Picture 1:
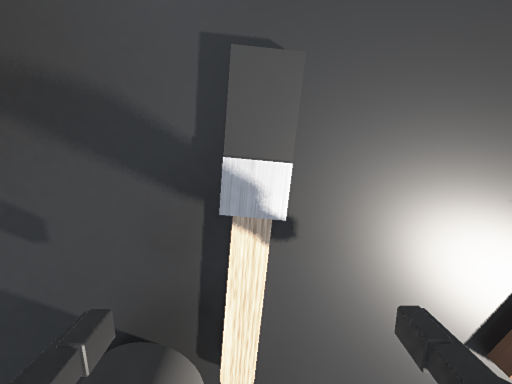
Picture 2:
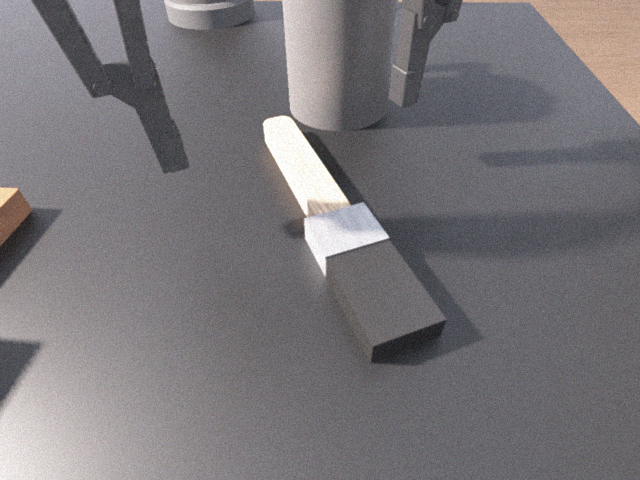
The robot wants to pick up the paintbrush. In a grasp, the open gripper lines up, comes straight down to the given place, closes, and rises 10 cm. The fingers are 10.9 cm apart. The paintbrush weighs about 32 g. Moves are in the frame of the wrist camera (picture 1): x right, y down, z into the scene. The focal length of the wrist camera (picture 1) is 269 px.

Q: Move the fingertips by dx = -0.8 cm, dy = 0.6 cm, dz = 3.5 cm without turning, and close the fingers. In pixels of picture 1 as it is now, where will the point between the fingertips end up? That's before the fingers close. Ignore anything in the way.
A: [240, 301]

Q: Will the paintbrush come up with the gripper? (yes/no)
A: yes

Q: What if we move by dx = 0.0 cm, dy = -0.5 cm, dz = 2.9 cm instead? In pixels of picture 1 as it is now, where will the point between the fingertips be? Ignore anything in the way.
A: [255, 284]

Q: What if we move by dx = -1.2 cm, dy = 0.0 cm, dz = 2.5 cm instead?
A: [230, 296]

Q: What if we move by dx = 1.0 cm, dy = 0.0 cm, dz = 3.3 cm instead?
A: [274, 290]
